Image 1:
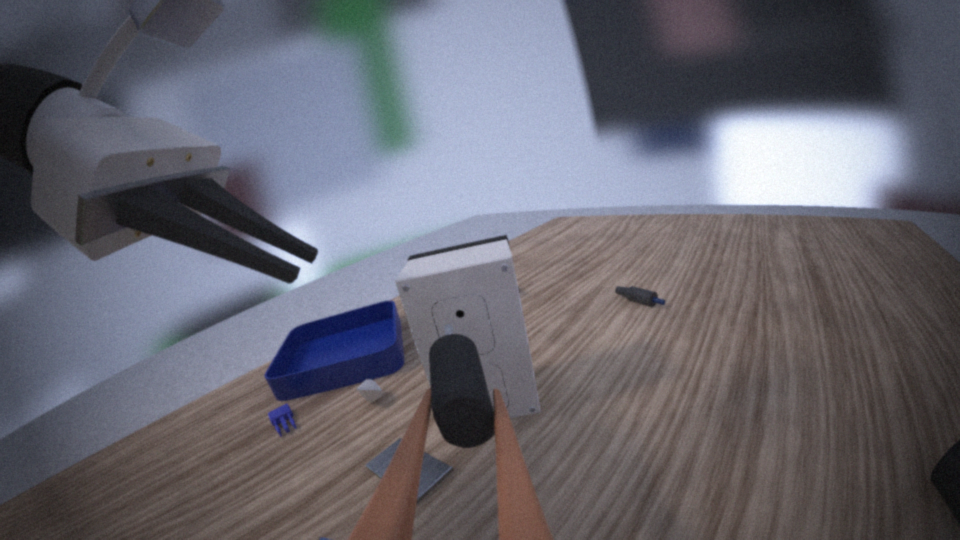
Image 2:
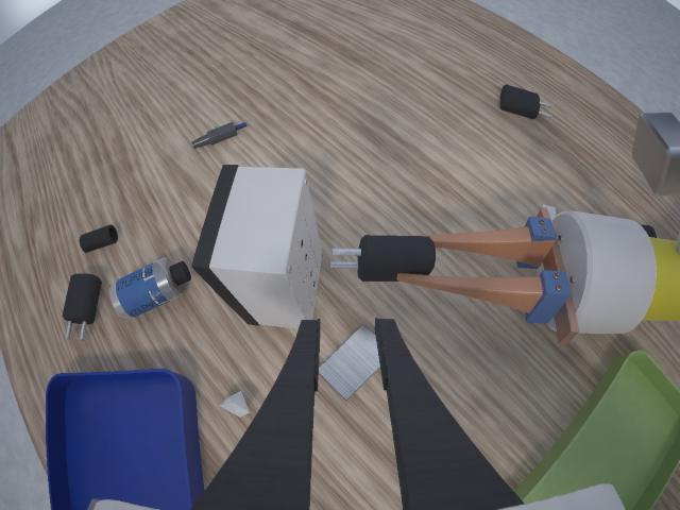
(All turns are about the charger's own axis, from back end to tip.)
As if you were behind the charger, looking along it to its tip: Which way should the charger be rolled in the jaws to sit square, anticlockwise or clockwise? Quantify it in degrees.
clockwise, 12 degrees
